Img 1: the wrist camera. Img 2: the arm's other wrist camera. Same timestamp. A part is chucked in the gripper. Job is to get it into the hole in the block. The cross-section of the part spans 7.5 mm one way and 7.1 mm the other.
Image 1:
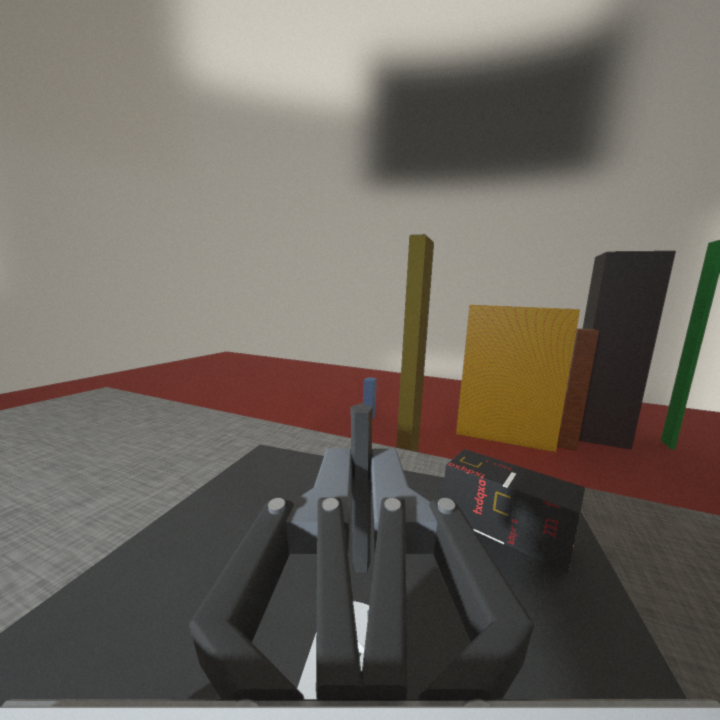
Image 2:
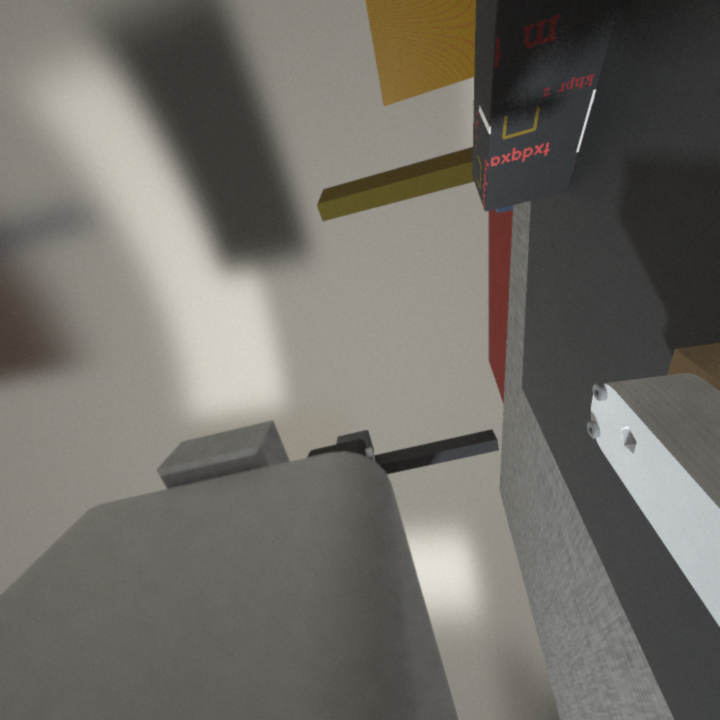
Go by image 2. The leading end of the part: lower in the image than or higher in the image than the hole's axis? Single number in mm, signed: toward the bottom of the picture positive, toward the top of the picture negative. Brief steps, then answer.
Tip at (494, 439), hole at (628, 439)
Gap along the axis ≈ 39.4 mm
Pushed straight in, it lands at (620, 426)
Its miss has a component of 13.2 px toward the top of the picture
Scale that way ≈ 3.28 px/mm
Offset = 13.2 / 3.28 = 4.0 mm
Answer: -4.0
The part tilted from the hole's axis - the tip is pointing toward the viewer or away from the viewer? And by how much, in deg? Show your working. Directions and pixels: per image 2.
If it were straight, the part would be seen about 82° from end-on
It's seen about 77° from end-on
Its back end leans 82 - 77 = 5° toward the viewer, so its tip points away from the viewer
Answer: away, 5°
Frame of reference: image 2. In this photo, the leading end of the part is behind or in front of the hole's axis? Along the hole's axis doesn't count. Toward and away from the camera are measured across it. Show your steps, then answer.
Image 2: tip at (494, 439), hole at (628, 439)
Image 1: tip at (361, 565), hole at (353, 650)
Let g be the gap along the axis, d the offset away from image 2's camera, and s the offset downward in image 2
s ≈ -4.0 mm
In image 2 it looks 36.7 mm out along the axis: 0.91 g + 0.41 d + 0.01 s = 36.7
In image 1 it looks 1.8 mm across the axis (right is positive): -0.61 d - 0.79 s = 1.8
Solving: g = 39.4 mm, d = 2.2 mm
Answer: behind
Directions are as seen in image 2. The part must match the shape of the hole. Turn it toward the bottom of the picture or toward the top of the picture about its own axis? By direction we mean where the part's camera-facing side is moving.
down
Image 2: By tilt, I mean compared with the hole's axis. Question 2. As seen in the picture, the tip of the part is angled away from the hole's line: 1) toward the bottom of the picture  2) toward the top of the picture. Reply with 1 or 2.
2
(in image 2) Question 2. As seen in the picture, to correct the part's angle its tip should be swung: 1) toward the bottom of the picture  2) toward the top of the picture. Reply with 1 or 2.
1
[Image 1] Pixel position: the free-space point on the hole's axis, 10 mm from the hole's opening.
(354, 632)
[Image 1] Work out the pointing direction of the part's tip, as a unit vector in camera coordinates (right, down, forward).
[0.00, 0.94, 0.35]
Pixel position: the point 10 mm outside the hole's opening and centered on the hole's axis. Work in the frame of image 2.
(593, 442)
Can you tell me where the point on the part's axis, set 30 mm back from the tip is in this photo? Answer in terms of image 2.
(411, 457)
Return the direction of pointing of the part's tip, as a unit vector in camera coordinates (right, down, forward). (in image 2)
[0.97, -0.24, -0.09]
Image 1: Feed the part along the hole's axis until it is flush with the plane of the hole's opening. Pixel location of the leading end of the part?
(358, 641)
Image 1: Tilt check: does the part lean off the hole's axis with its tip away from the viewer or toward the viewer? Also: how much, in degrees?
away, 8°
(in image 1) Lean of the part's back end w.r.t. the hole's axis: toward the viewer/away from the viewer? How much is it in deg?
toward, 8°
